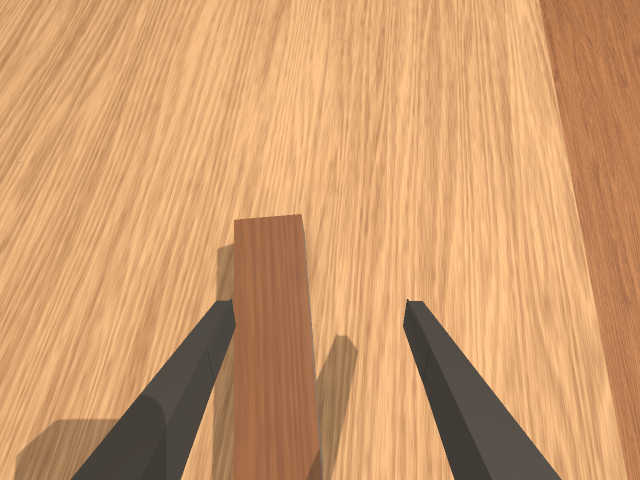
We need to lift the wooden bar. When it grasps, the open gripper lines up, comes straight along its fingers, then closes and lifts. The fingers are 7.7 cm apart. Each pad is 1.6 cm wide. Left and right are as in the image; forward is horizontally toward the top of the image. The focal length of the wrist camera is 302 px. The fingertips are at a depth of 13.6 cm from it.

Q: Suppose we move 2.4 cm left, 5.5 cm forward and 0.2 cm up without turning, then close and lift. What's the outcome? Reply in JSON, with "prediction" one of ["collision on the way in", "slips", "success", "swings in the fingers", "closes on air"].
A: {"prediction": "closes on air"}

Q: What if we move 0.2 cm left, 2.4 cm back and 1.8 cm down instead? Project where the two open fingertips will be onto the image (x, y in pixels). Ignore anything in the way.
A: (235, 367) and (395, 368)

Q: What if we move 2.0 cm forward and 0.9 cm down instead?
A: (242, 274) and (396, 274)
